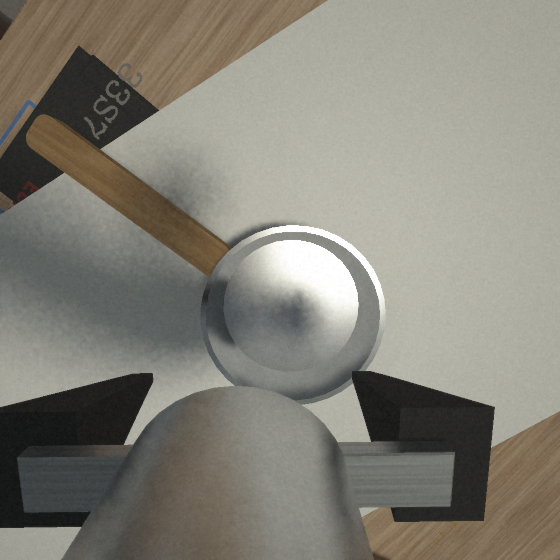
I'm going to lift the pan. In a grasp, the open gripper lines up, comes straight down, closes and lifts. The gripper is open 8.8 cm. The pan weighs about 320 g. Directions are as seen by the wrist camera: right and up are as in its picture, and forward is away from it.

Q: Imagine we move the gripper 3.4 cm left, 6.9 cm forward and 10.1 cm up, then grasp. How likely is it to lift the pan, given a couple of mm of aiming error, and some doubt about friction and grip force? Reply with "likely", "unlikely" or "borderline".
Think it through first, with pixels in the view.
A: Open fingertips: (136, 187) and (277, 187)
Their height above the table: 1.9 cm
Way in: a finger hits the pan at (130, 188).
Answer: unlikely

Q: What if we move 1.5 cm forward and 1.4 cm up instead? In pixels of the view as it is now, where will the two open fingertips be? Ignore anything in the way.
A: (163, 339) and (346, 337)

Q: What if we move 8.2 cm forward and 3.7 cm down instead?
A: (195, 400) and (328, 398)

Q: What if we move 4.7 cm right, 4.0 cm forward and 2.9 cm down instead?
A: (263, 411) and (423, 409)

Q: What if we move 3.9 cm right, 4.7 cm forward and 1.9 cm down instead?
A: (250, 389) and (404, 388)
